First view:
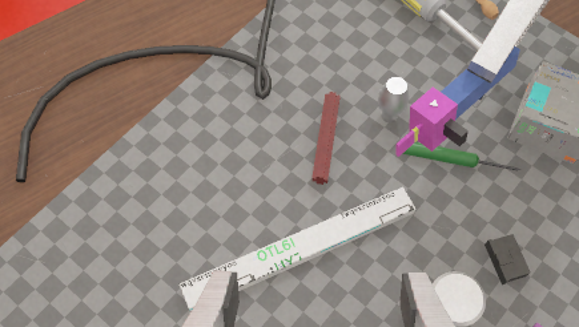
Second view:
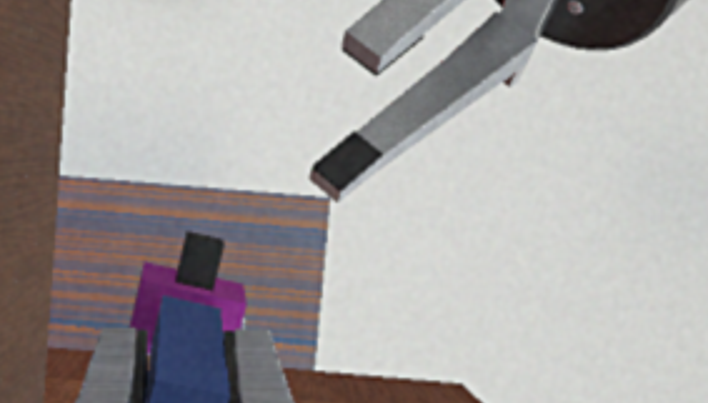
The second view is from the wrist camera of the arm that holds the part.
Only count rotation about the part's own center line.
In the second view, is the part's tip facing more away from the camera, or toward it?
Away

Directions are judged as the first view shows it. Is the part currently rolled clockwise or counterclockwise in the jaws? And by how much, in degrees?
Counterclockwise, 13°

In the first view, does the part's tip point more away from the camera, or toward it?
Toward
